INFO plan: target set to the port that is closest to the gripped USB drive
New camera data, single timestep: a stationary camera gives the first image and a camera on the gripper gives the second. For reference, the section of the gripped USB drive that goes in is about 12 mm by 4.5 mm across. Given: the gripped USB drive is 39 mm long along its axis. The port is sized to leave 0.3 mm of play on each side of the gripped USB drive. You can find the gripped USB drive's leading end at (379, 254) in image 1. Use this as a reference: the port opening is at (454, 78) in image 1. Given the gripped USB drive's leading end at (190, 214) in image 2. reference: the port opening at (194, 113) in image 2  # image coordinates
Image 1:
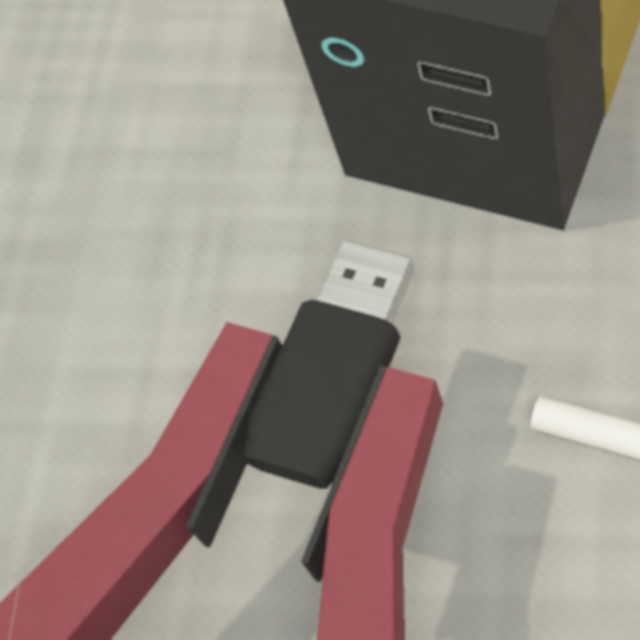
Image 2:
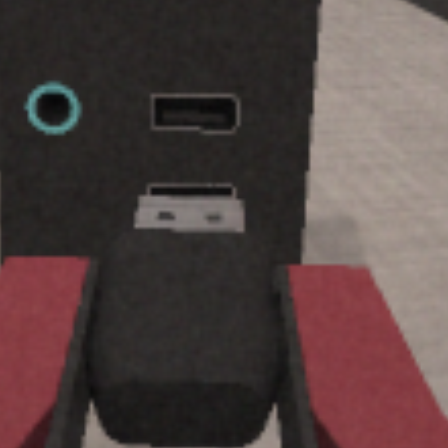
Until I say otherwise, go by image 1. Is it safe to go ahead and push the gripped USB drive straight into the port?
Yes. It's lined up and straight, so push it straight in.
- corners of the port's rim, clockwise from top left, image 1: (419, 62), (486, 78), (489, 94), (422, 78)
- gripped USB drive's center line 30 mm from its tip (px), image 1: (308, 420)
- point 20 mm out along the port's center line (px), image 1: (414, 172)
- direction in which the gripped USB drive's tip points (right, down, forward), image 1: [0.30, -0.83, 0.48]
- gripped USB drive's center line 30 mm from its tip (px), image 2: (185, 355)
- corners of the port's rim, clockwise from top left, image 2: (152, 95), (236, 98), (235, 130), (152, 127)
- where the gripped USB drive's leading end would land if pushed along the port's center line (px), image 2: (193, 114)
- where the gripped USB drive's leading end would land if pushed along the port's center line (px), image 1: (454, 79)

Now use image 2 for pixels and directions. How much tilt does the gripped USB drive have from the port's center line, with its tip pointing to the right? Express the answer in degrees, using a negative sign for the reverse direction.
0
